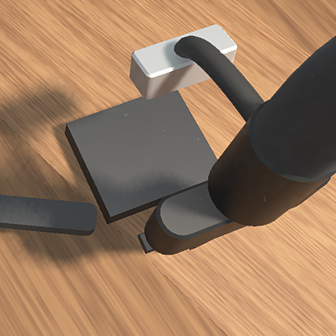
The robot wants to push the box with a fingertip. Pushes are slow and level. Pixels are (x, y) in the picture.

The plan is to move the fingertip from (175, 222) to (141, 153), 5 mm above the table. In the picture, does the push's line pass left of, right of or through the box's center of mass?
Through it

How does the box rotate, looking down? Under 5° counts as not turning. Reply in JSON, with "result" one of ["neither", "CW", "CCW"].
{"result": "neither"}
